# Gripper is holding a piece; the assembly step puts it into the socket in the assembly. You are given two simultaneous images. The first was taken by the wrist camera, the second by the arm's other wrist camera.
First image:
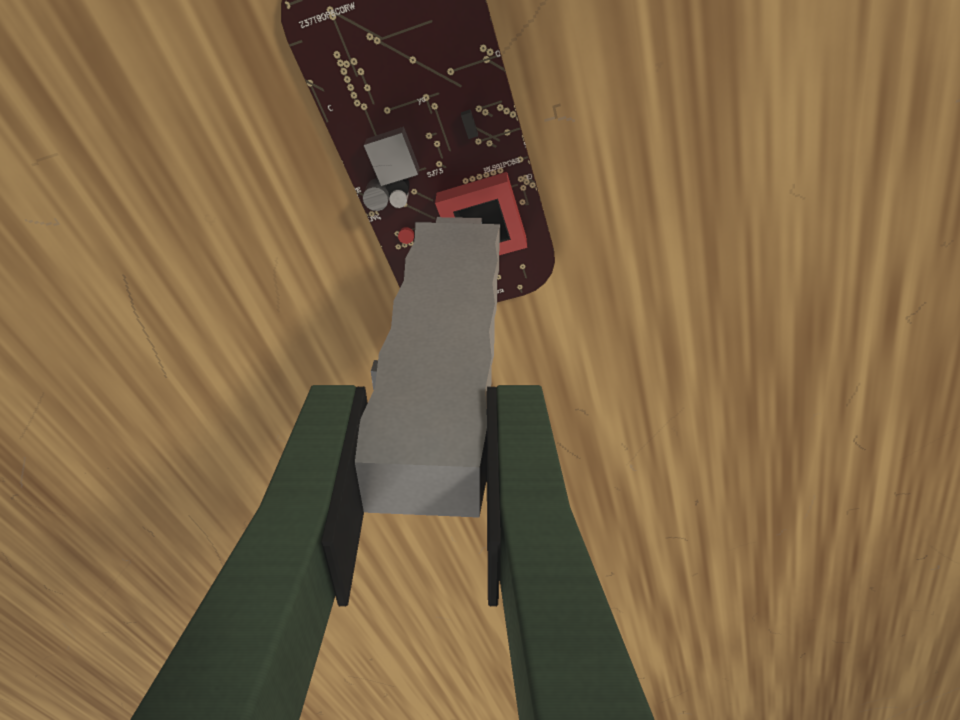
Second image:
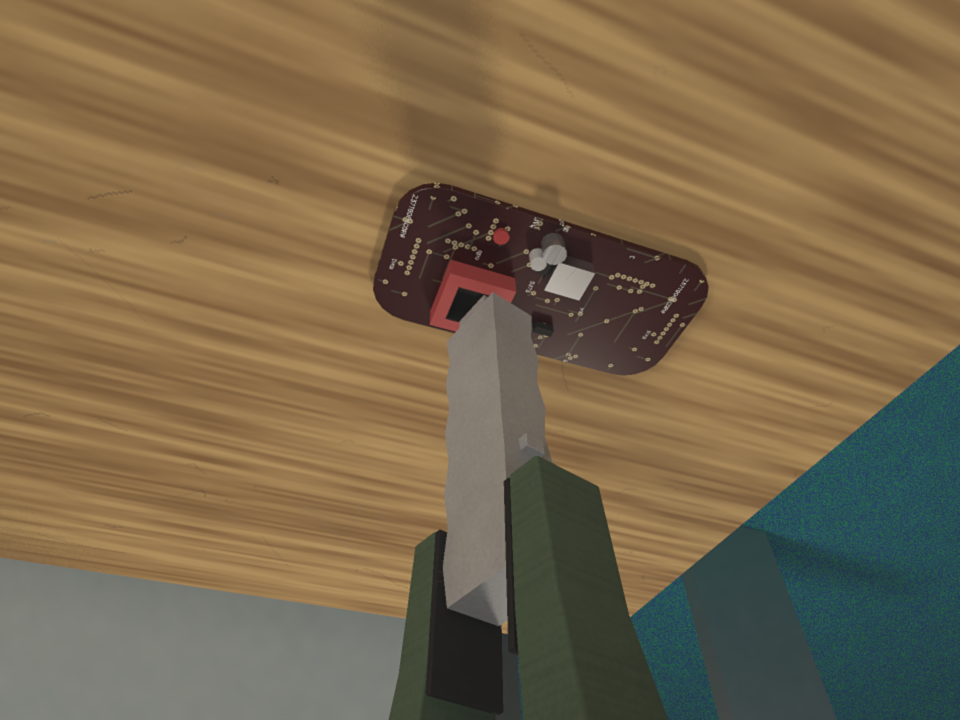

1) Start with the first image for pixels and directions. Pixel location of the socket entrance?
(482, 225)

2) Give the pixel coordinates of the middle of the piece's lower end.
(459, 236)

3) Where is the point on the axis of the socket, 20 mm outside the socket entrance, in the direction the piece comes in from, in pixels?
(481, 265)

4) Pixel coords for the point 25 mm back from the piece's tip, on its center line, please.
(450, 293)

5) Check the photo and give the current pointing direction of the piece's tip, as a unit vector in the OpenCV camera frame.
[0.05, -0.63, 0.77]

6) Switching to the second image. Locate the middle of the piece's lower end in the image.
(487, 316)

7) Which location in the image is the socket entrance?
(472, 308)

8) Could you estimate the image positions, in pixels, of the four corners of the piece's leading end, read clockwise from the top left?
(484, 294), (514, 313), (491, 337), (460, 320)

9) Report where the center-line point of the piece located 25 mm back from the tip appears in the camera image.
(491, 381)

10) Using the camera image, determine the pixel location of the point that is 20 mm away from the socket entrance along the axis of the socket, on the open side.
(472, 358)

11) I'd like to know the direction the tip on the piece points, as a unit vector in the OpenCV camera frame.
[-0.03, -0.65, 0.76]

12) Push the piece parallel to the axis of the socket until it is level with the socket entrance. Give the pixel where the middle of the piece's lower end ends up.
(487, 298)

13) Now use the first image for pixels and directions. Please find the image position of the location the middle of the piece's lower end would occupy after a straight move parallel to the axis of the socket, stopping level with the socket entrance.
(460, 222)

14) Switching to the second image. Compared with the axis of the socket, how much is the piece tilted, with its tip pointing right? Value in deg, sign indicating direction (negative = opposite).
-1

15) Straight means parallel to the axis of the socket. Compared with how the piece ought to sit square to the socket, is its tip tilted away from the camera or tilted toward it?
Away from the camera

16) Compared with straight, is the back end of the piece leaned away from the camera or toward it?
Toward the camera

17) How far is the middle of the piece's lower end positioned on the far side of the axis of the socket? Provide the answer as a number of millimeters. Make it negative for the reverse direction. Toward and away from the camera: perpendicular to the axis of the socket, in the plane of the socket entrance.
-3.6

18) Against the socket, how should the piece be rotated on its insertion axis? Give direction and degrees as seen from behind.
Anticlockwise 17°

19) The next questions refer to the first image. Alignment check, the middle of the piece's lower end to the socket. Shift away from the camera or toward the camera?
Away

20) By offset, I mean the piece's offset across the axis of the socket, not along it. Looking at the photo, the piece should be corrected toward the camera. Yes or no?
No

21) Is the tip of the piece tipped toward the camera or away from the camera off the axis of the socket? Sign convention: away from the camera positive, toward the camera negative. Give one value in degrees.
-1

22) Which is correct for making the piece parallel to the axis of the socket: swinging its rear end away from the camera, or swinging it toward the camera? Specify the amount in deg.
1 degree toward
